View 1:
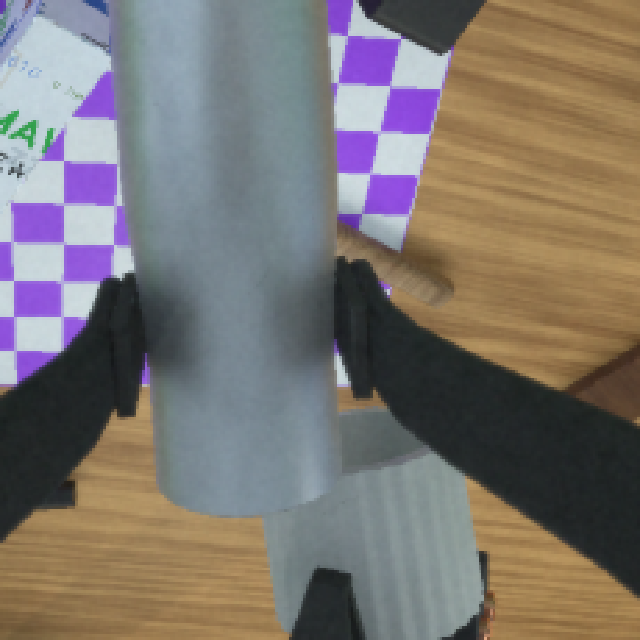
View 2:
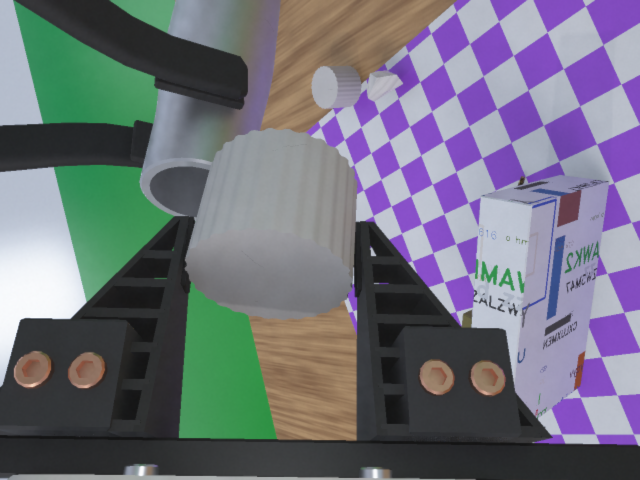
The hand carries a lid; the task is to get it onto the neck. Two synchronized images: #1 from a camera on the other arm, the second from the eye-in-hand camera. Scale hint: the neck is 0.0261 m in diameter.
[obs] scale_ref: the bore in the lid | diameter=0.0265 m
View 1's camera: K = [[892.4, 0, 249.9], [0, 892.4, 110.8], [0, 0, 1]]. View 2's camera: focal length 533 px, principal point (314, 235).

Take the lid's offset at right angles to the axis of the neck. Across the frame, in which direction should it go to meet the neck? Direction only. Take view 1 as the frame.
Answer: left
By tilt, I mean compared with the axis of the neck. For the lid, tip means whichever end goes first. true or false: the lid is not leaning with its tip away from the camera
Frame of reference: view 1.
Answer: false
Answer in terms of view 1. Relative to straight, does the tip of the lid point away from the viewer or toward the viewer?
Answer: away
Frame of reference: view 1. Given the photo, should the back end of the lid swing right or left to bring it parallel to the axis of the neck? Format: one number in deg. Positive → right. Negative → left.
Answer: -5
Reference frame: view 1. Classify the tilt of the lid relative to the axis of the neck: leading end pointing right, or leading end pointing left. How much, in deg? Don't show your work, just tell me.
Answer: Left, 5 deg
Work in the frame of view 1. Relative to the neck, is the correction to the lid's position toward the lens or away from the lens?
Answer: Toward the lens
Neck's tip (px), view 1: (249, 474)
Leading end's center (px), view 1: (353, 437)
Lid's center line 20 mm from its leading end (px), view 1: (373, 566)
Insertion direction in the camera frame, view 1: [-0.07, -1.00, -0.03]
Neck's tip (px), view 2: (196, 194)
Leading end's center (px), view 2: (283, 184)
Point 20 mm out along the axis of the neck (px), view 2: (182, 270)
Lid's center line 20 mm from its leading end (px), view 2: (272, 259)
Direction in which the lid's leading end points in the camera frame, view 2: [0.08, -0.80, 0.60]
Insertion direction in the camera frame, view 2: [0.03, -0.87, 0.50]
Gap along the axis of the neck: 2 mm
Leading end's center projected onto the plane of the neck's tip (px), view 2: (284, 176)
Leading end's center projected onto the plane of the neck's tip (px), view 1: (352, 423)
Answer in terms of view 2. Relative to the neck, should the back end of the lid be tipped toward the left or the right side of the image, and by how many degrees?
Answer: Toward the right side, 4 degrees
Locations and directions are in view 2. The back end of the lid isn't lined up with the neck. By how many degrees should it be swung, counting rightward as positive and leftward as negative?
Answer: +4°
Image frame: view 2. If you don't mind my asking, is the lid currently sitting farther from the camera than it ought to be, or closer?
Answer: closer
